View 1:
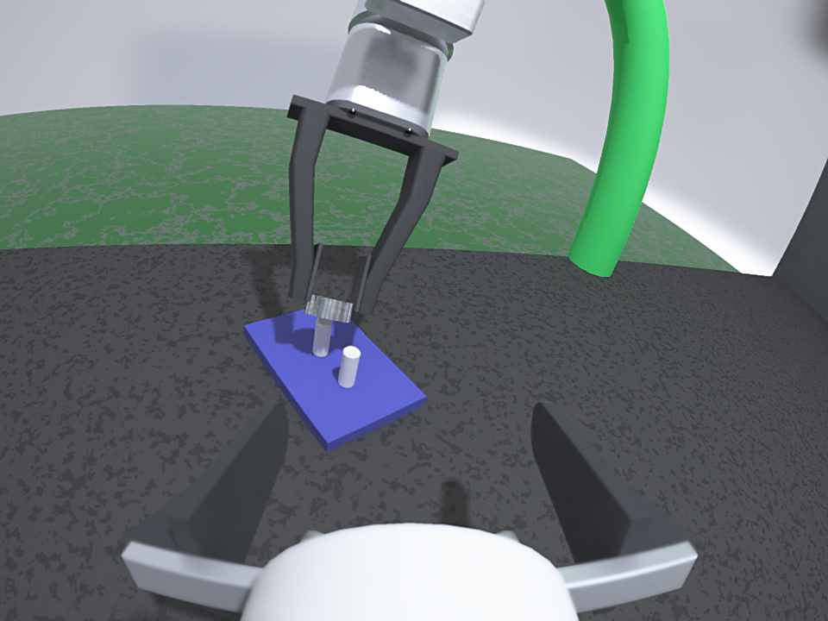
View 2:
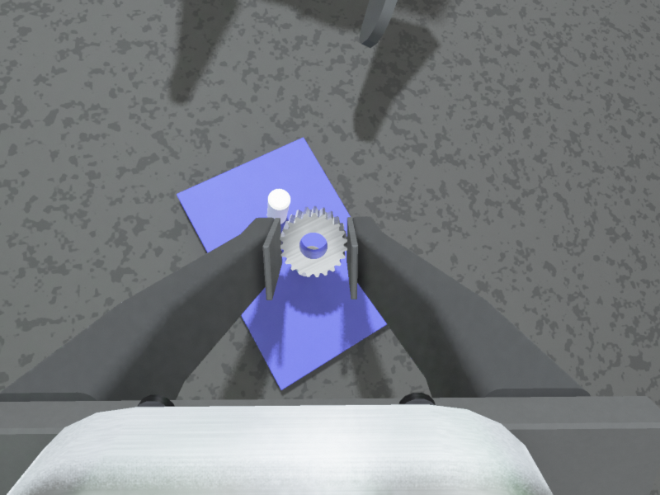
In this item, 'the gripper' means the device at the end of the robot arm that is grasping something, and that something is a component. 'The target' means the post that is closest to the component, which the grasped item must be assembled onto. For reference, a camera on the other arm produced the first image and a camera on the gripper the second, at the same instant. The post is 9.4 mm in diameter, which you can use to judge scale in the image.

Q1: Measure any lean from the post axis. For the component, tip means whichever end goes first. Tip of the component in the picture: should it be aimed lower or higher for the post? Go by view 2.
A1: lower

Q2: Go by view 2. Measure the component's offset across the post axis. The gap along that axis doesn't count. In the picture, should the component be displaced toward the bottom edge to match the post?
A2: Yes

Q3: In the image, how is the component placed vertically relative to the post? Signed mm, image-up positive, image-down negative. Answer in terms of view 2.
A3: +6.4 mm

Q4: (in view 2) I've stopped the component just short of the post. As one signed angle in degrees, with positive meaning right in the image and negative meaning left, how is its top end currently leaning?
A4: -8°

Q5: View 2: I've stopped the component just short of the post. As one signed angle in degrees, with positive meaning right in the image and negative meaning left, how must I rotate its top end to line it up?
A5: 8°
